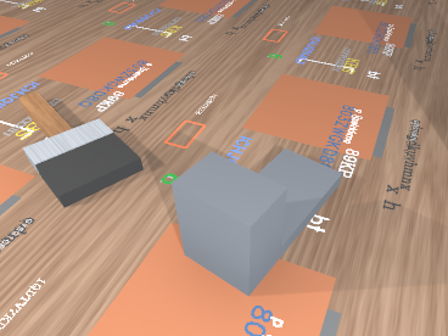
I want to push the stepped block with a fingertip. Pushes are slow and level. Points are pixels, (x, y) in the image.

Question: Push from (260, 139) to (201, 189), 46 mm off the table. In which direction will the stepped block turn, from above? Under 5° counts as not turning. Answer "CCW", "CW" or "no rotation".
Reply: CCW
